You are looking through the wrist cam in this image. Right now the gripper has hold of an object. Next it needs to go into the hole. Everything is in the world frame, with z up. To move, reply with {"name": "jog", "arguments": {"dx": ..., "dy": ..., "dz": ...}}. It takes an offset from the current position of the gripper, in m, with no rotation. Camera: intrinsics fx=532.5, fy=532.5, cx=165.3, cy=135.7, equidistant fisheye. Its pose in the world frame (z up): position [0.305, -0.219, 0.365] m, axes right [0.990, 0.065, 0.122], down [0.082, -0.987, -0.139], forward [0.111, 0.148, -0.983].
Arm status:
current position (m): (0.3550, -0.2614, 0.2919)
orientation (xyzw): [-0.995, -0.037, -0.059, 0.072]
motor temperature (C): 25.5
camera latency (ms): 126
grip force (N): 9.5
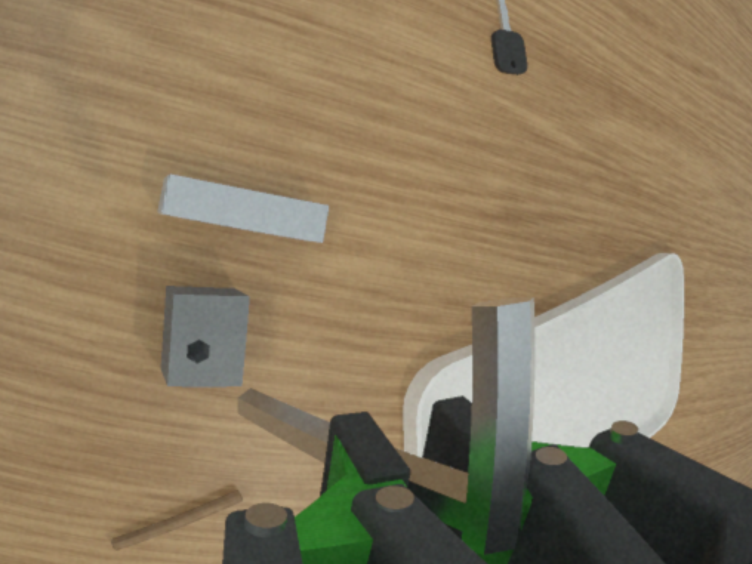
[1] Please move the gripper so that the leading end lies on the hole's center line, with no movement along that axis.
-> {"name": "jog", "arguments": {"dx": -0.0036, "dy": -0.0001, "dz": 0.0000}}
